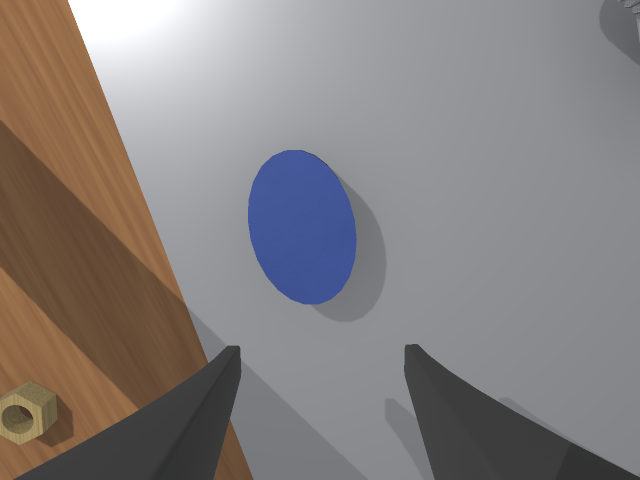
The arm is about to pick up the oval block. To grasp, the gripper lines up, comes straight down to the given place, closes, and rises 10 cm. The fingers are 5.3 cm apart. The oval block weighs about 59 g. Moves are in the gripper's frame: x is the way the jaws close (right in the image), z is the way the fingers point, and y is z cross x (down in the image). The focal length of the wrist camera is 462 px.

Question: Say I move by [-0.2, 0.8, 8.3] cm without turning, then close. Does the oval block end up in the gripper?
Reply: No.

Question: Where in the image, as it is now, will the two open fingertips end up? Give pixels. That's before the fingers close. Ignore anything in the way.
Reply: [264, 300] and [370, 299]

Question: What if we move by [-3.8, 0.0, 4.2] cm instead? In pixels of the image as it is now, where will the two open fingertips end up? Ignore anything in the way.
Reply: [166, 315] and [294, 314]

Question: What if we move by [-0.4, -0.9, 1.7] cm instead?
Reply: [236, 315] and [385, 314]

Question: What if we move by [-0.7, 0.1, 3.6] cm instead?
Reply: [239, 321] and [371, 320]

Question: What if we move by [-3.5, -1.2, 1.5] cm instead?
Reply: [146, 309] and [296, 308]

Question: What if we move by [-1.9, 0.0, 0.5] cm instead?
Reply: [186, 354] and [344, 353]

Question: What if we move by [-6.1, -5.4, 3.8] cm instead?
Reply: [93, 184] and [231, 183]

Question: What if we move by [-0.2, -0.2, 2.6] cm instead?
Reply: [246, 324] and [386, 323]

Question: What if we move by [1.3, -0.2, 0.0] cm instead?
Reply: [281, 353] and [445, 352]
